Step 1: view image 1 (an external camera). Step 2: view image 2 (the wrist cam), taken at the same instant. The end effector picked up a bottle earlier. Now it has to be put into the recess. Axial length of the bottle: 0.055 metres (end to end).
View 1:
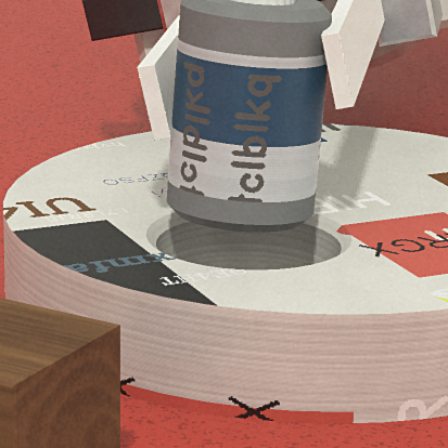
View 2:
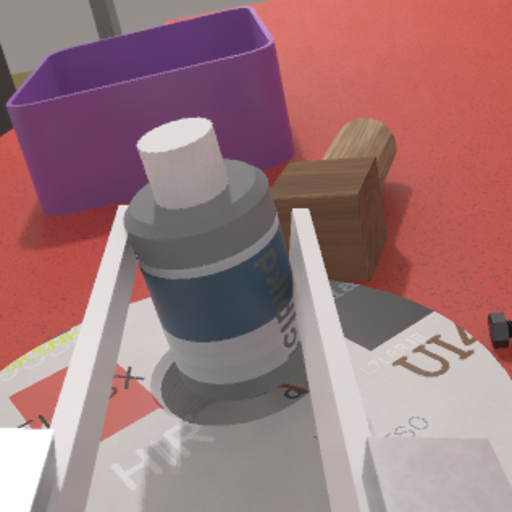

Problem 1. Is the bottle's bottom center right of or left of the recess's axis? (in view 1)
left

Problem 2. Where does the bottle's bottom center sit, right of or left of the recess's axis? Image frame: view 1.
left

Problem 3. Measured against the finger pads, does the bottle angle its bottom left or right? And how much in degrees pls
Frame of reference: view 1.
left, 16°

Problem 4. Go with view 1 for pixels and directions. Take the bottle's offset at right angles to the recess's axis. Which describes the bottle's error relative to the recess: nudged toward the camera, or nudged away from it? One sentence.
It's nudged away from the camera.

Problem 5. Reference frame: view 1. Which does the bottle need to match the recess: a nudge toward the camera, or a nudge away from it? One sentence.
It needs a nudge toward the camera.

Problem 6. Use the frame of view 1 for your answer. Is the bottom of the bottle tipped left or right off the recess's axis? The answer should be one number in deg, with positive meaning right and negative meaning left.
-3

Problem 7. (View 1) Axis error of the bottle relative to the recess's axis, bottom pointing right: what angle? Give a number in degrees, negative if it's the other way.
-3

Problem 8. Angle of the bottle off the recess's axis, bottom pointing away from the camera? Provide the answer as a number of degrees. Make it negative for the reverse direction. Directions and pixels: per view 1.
-4

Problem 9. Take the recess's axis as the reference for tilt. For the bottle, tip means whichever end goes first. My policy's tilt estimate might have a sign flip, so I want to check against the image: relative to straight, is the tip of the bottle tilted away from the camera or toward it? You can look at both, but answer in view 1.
The tip is tilted toward the camera.
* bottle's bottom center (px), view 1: x=239, y=215
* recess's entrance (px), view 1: x=249, y=235
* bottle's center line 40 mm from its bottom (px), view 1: x=255, y=16
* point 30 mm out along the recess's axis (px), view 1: x=252, y=89
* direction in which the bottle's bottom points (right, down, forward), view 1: [-0.09, 0.94, 0.32]
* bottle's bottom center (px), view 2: x=246, y=359
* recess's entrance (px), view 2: x=237, y=365
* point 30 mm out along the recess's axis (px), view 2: x=208, y=249
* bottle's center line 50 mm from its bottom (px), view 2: x=182, y=160
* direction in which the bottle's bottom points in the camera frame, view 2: [0.27, 0.84, 0.46]
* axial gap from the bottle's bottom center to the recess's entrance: 3.1 mm
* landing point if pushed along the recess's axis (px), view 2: x=248, y=371
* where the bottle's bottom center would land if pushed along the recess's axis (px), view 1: x=239, y=229
